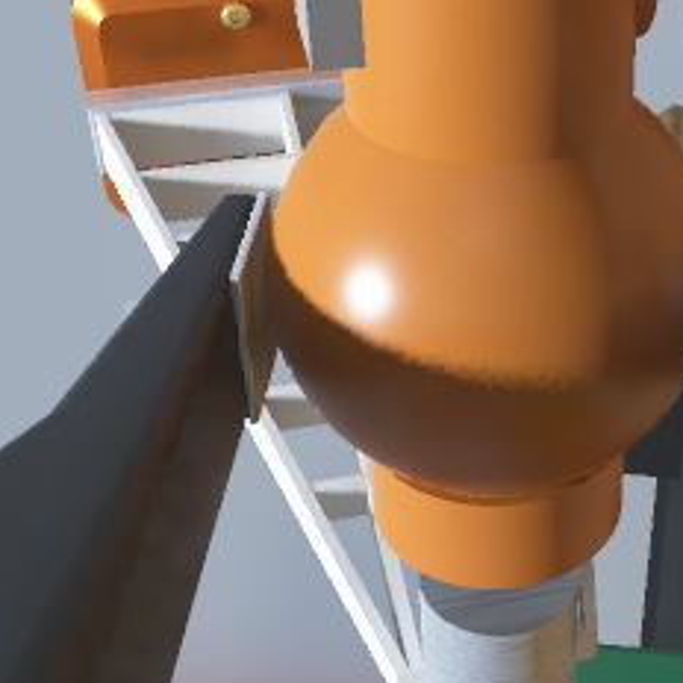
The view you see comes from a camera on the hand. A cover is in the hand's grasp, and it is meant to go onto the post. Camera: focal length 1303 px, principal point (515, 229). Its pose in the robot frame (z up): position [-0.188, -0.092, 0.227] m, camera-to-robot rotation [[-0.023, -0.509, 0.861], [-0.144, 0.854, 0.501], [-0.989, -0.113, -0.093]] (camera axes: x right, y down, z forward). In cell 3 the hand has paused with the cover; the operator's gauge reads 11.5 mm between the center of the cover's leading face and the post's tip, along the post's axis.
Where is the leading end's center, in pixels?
(497, 498)
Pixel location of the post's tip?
(498, 574)
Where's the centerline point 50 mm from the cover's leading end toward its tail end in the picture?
(489, 83)
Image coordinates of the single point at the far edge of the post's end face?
(498, 518)
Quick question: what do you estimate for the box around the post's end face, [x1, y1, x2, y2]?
[419, 518, 577, 635]
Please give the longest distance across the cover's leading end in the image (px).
248 px
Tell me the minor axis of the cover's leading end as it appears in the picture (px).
170 px
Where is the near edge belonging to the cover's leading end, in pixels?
(498, 591)
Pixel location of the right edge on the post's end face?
(578, 573)
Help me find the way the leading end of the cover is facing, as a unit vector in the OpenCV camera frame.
[0.01, 0.86, 0.51]
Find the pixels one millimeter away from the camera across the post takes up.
6.4
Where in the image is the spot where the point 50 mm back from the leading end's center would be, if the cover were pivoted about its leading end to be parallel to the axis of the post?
(494, 82)
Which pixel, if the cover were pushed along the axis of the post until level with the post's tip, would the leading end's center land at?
(498, 574)
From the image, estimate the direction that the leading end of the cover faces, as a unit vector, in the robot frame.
[0.00, 0.99, -0.15]
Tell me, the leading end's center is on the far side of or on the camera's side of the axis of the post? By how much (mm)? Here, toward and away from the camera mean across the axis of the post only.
0.0 mm
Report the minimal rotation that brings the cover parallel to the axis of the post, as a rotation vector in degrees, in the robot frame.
[0, 0, 0]
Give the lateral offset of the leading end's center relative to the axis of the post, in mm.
0.0 mm
